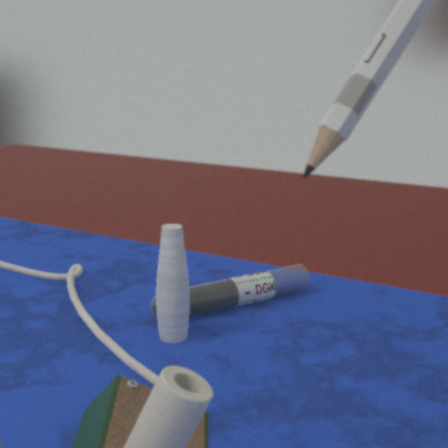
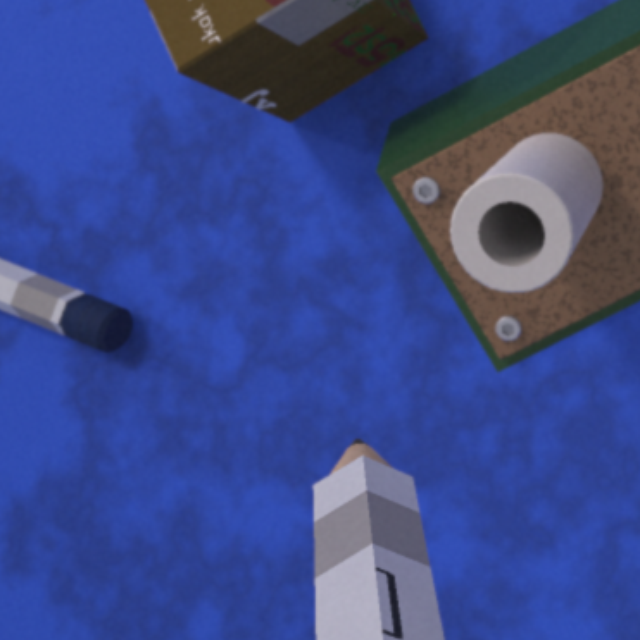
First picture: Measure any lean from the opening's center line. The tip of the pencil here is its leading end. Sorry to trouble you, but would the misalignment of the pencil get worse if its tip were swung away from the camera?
No

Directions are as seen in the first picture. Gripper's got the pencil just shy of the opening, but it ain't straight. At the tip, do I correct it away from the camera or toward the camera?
Away

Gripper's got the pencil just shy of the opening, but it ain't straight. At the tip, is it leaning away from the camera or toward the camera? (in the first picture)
Toward

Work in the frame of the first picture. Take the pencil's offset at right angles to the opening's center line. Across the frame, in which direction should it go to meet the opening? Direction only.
left

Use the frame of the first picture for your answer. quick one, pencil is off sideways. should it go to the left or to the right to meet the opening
to the left

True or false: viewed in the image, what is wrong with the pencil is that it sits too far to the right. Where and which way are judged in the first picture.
True

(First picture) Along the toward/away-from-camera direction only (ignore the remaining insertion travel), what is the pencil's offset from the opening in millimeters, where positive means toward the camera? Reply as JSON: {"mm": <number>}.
{"mm": 2.4}

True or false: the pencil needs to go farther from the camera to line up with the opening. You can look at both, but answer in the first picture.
True

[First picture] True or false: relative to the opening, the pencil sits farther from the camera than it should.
False

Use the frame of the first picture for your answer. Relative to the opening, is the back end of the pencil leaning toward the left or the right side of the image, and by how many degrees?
Toward the right side, 5 degrees
